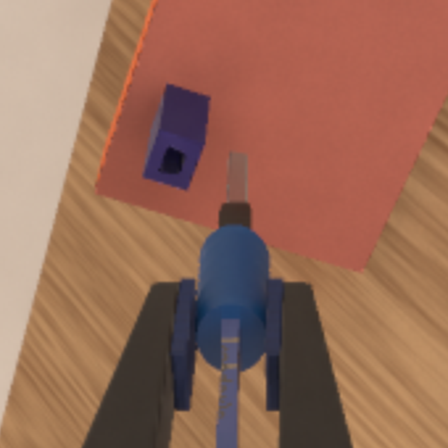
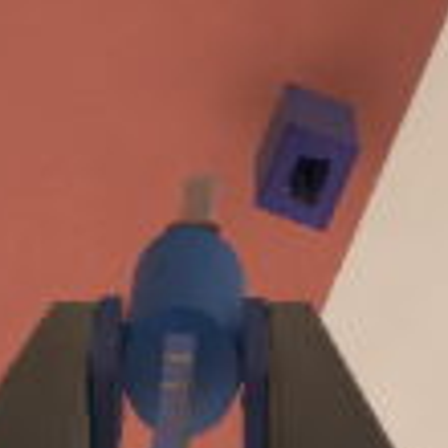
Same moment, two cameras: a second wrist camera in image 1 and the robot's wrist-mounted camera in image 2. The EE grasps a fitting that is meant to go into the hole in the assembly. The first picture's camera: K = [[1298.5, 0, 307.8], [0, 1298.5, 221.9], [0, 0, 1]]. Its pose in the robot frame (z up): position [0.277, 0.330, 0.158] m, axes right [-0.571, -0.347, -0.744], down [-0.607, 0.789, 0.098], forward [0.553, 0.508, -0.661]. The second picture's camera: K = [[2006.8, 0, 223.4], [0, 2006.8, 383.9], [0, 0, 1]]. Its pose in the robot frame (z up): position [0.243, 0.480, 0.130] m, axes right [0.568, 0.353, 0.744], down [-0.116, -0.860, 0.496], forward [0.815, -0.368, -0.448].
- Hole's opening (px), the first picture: (173, 162)
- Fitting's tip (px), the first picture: (238, 163)
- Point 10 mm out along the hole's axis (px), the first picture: (167, 197)
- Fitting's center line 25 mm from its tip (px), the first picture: (234, 258)
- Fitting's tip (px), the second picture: (200, 195)
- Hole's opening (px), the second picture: (307, 179)
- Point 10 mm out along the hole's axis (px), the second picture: (310, 212)
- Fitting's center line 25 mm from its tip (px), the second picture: (189, 289)
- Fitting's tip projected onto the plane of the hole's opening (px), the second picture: (200, 188)
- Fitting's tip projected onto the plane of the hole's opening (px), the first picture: (239, 156)
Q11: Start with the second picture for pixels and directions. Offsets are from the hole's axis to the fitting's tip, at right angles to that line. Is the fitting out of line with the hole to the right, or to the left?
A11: left
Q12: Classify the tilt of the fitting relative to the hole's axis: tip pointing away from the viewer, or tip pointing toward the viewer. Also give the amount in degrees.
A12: 0°
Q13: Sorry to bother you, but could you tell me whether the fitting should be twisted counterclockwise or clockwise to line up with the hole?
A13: Clockwise
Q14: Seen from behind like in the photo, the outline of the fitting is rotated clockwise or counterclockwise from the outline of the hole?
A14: counterclockwise
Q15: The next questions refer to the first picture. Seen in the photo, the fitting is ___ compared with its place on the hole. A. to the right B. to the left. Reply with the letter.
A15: A
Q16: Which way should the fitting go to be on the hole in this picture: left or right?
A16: left
